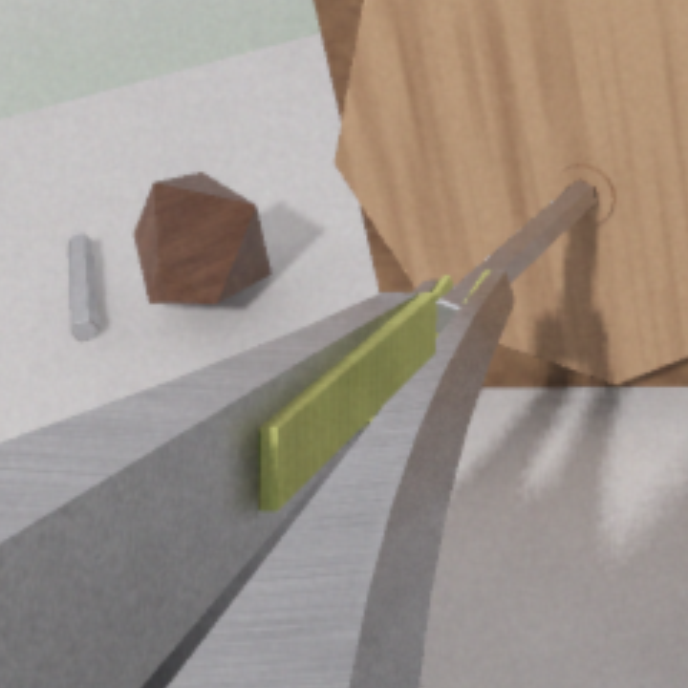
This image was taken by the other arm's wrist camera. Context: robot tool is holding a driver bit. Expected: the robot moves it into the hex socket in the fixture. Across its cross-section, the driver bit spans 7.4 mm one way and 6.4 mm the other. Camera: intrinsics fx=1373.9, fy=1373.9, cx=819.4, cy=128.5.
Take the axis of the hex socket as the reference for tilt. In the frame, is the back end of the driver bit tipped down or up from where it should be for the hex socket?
up
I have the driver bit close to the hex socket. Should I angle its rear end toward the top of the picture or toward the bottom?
Bottom
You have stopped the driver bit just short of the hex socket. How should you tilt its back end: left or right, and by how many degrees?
Right, 2°
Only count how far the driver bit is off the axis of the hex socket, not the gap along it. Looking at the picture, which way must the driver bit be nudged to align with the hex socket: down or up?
Down
